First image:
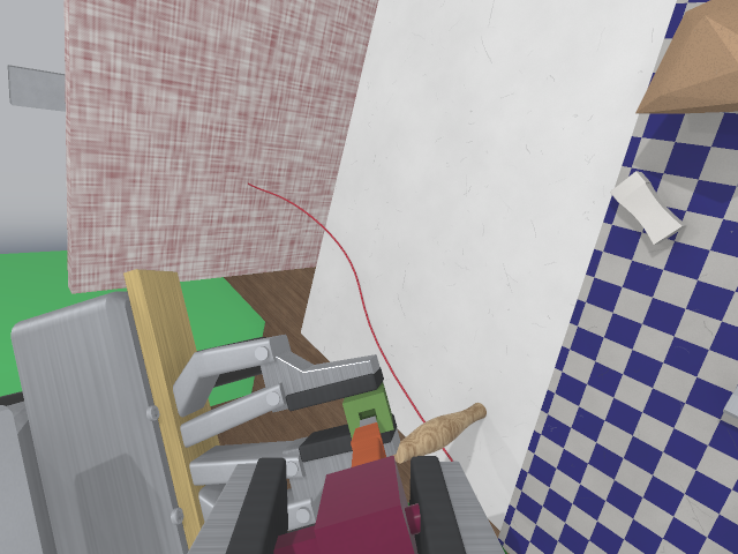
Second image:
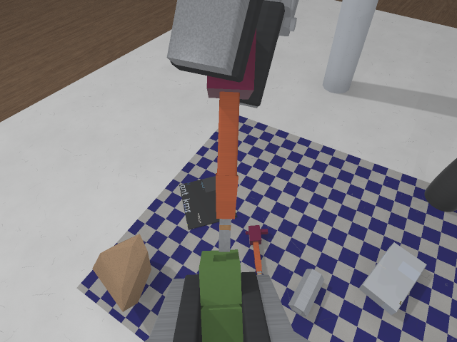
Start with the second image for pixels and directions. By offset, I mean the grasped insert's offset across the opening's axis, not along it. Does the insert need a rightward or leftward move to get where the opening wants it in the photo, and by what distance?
Leftward, 1.4 mm
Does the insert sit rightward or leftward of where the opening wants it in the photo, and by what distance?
Rightward, 1.4 mm
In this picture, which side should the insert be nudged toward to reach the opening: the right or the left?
It should be nudged toward the left.
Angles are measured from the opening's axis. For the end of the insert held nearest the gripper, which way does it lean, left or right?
right
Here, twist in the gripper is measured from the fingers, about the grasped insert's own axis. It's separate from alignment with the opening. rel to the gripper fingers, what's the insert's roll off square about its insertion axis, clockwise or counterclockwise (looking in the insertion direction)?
counterclockwise
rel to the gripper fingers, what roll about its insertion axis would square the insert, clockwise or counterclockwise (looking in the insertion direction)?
clockwise
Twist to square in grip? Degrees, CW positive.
+16.1°
